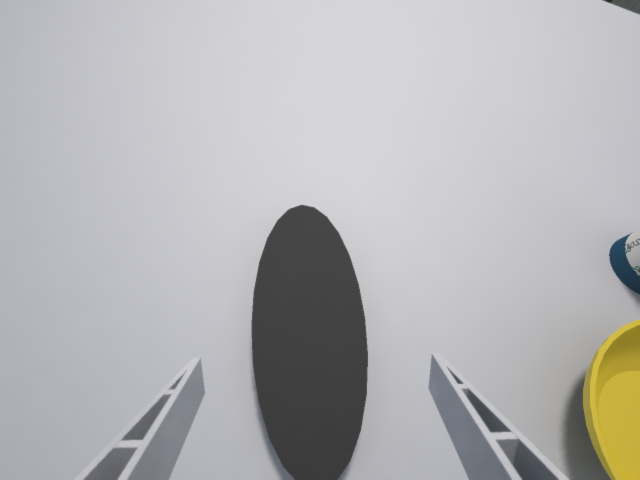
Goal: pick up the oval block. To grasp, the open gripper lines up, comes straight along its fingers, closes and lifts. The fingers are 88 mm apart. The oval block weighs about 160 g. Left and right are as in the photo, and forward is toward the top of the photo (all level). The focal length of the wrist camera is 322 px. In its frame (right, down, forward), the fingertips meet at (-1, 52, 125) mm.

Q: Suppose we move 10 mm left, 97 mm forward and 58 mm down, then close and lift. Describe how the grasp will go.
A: The fingers miss it, and close on air.

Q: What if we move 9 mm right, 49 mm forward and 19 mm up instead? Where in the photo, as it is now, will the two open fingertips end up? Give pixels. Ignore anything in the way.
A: (229, 240) and (450, 238)

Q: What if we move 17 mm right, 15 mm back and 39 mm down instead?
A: (261, 413) and (444, 409)

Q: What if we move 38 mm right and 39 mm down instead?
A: (305, 378) and (480, 374)

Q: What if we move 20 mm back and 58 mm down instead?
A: (232, 419) and (400, 416)

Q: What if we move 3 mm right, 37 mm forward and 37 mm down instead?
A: (240, 303) and (403, 300)

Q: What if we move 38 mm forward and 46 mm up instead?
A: (173, 237) and (459, 233)

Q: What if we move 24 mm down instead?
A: (219, 377) and (413, 373)
